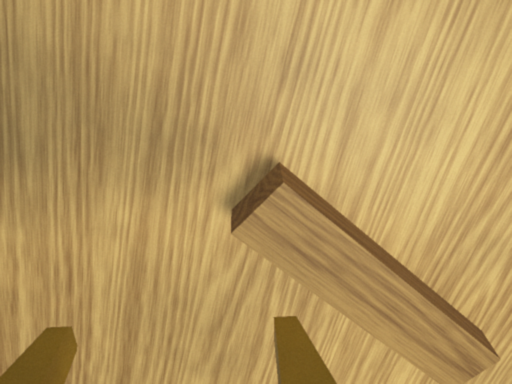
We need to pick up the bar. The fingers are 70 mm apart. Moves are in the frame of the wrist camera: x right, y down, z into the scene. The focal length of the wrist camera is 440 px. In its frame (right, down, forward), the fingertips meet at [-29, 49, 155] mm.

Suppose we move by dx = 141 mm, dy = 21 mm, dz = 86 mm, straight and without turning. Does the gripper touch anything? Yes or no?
No
